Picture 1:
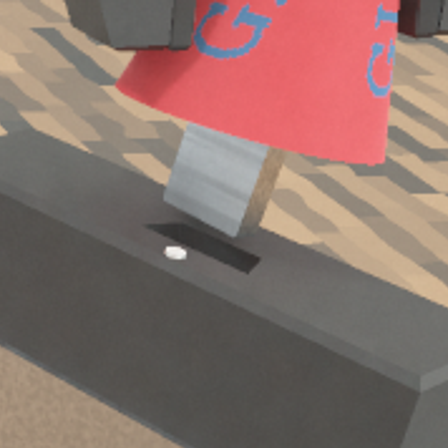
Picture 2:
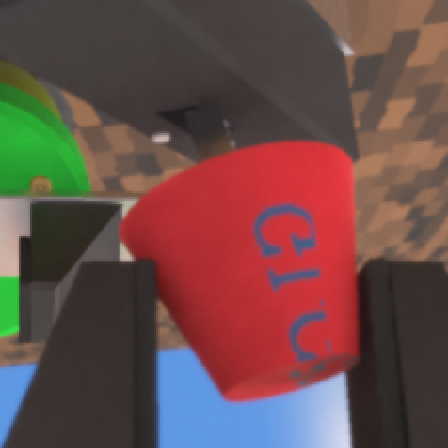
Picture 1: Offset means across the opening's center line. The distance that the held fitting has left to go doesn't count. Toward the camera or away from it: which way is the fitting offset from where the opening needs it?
Away

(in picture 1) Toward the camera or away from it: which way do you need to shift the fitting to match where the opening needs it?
Toward

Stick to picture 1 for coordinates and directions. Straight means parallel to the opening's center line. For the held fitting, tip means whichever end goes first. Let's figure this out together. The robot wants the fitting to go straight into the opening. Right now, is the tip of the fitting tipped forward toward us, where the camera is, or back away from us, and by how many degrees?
Forward toward us, 10 degrees.

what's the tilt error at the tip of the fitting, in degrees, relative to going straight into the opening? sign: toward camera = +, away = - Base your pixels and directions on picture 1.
+10°

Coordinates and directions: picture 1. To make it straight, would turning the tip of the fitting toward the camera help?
No

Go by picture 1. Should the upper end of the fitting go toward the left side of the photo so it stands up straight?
Yes

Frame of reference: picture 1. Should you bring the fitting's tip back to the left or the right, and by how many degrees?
The right, 5°
